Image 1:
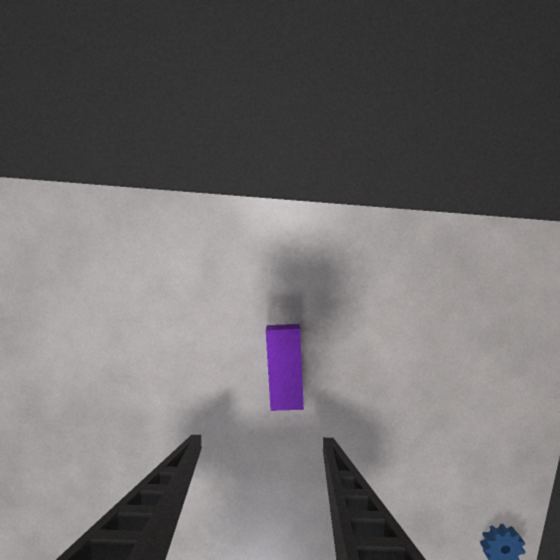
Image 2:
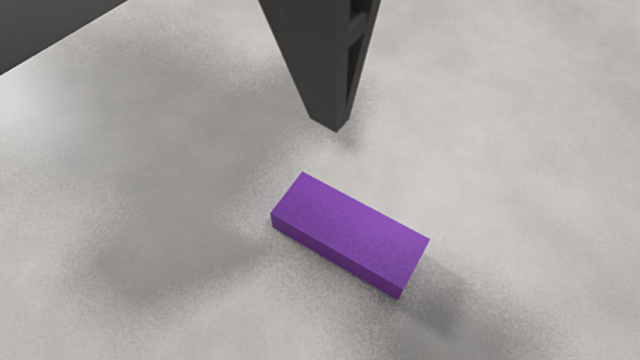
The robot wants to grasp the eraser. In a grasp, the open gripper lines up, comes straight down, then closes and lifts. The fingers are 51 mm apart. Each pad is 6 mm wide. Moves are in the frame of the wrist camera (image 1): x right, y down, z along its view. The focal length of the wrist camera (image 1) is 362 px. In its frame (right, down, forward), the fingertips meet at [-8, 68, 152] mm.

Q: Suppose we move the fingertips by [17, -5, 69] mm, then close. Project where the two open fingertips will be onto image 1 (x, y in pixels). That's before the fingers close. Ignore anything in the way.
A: [253, 382] and [337, 384]

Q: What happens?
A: The fingers miss it, and close on air.
